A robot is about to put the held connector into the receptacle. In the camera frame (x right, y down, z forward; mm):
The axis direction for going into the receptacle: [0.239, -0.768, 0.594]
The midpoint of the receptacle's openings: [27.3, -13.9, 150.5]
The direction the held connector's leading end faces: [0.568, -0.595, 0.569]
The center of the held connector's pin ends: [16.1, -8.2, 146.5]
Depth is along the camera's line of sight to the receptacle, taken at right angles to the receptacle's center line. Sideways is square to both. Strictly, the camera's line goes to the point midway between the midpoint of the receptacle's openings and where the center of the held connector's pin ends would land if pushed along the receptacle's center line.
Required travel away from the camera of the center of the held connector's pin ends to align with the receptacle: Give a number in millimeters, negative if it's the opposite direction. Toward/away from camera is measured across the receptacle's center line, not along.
-0.6
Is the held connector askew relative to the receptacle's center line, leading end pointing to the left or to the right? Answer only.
right
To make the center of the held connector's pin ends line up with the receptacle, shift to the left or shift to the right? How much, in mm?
right, 9.2 mm
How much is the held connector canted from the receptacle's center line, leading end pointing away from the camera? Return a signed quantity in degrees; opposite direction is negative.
5
